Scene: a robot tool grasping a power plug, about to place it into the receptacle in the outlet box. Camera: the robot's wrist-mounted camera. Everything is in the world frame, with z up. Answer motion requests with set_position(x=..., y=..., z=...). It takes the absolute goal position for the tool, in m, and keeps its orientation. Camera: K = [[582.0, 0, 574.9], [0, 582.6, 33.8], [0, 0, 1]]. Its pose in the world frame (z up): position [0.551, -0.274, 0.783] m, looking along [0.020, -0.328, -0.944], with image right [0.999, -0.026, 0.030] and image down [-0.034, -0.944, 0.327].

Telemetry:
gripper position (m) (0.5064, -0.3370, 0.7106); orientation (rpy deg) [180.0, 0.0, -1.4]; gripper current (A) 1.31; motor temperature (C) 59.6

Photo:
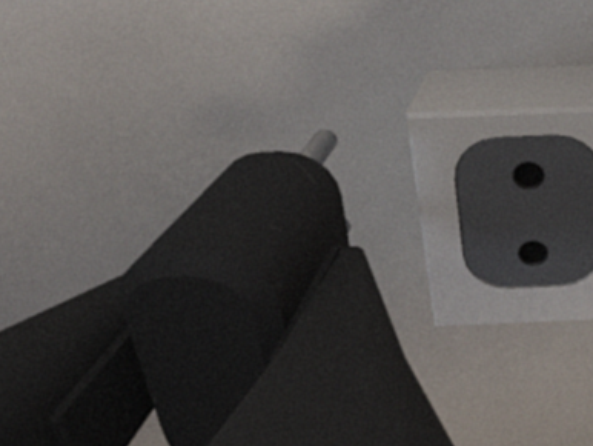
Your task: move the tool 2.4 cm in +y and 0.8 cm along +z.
set_position(x=0.5064, y=-0.3130, z=0.7186)
